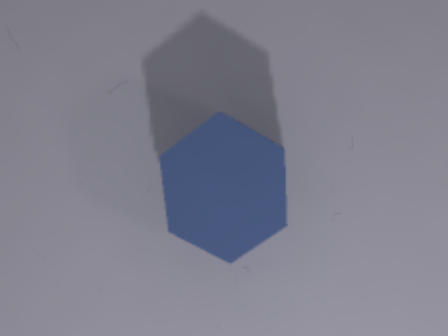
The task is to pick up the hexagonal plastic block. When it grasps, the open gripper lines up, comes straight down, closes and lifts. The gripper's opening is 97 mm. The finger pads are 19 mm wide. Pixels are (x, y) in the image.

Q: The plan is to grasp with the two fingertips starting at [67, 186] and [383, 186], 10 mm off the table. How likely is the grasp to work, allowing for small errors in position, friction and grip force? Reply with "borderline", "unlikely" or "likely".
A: likely
